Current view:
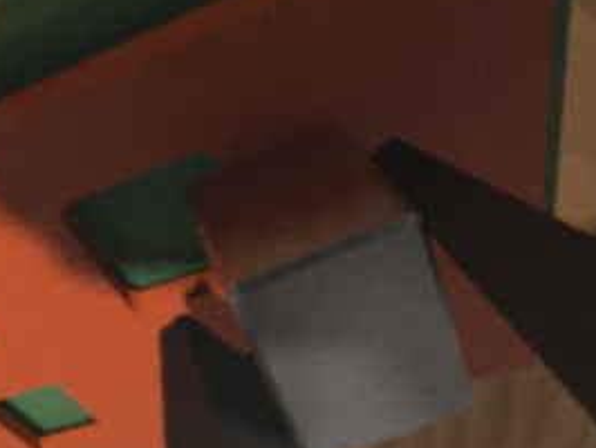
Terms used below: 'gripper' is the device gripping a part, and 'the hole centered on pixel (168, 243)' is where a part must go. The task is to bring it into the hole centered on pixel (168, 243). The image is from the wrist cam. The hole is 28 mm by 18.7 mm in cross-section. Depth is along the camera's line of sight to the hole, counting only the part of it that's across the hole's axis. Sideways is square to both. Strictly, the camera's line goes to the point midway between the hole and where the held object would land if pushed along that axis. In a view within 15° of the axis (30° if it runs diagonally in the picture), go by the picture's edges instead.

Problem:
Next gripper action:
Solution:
Swing the part's back end 6 degrees to the left and 19 degrees further from the camera, pivoting on its leading end. Shift the part 0.0133 m to the left and 0.0009 m further from the camera. Then push it straight in.
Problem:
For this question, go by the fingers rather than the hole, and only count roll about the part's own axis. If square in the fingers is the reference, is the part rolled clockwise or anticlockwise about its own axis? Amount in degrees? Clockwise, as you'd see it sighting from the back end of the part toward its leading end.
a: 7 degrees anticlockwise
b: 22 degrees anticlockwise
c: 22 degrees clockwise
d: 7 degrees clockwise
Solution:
c
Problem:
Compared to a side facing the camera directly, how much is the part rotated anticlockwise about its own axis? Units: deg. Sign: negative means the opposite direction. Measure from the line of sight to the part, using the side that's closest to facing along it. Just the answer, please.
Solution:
-7
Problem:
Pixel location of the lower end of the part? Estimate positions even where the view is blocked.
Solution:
x=289, y=241
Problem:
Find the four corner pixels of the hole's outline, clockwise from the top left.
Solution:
x=52, y=208, x=211, y=147, x=269, y=274, x=135, y=316
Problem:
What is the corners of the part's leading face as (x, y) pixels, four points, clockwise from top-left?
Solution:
x=185, y=188, x=328, y=121, x=384, y=291, x=257, y=341
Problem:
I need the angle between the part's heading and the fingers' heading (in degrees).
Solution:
0 degrees
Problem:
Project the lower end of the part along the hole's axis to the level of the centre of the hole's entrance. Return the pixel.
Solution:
x=278, y=208
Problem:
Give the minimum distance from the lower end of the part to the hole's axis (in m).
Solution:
0.0133 m
